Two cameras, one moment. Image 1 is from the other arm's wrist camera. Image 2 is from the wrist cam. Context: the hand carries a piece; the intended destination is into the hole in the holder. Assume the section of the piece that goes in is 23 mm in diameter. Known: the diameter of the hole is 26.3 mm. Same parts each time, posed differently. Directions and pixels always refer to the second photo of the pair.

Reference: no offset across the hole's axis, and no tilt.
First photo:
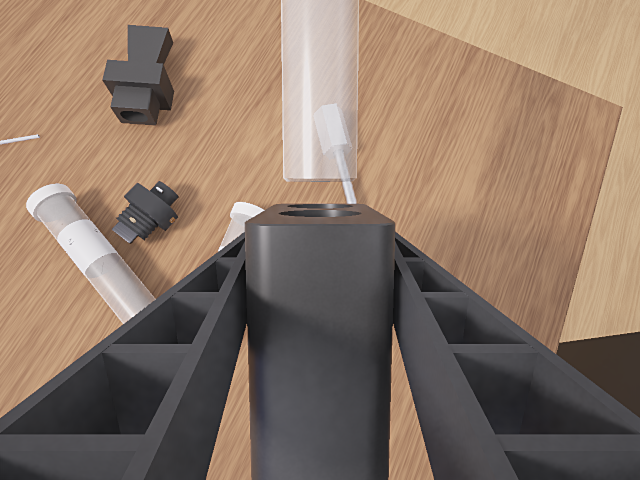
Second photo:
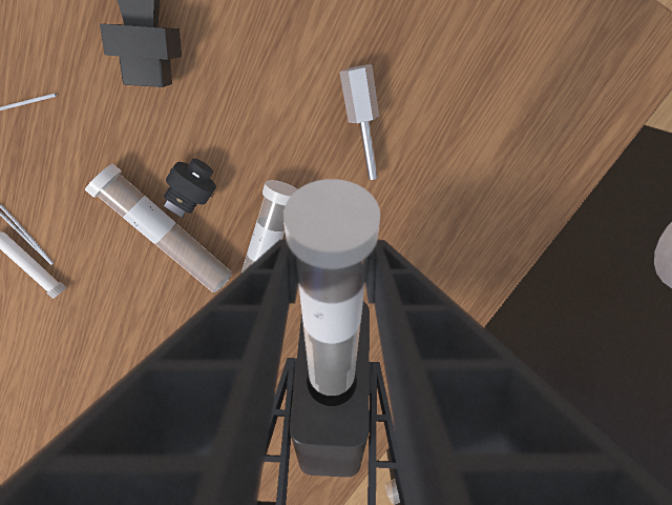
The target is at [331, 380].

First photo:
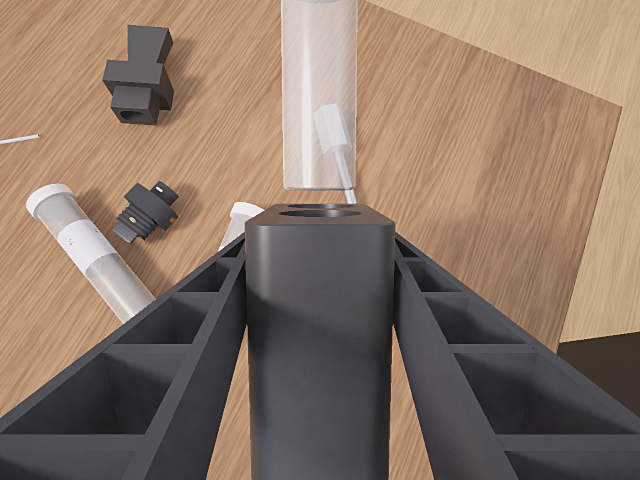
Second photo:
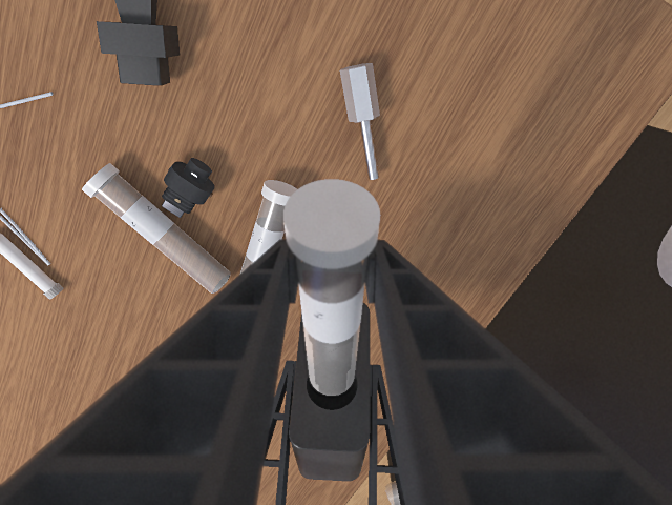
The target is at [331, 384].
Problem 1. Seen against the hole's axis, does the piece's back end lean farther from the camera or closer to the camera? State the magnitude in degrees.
0.0°
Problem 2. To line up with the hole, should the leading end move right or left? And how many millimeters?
right, 0.1 mm
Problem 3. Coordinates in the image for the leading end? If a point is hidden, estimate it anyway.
[331, 373]
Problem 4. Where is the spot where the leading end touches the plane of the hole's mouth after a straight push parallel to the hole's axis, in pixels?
[331, 379]
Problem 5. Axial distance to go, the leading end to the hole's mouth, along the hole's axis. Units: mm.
7.3 mm

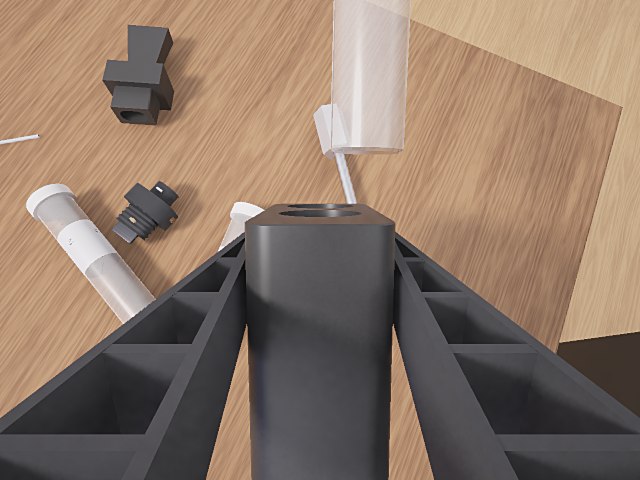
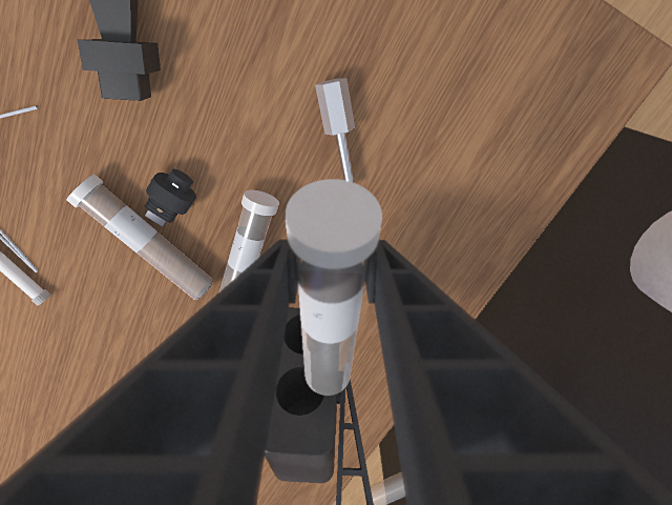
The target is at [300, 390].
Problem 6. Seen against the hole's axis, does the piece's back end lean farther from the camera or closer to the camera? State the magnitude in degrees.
closer, 0.2°
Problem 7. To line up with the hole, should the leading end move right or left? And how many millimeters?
left, 14.9 mm
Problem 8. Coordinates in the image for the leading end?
[327, 373]
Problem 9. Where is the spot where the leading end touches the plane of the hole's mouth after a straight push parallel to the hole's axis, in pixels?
[328, 386]
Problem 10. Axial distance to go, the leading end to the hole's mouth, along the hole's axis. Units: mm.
18.8 mm
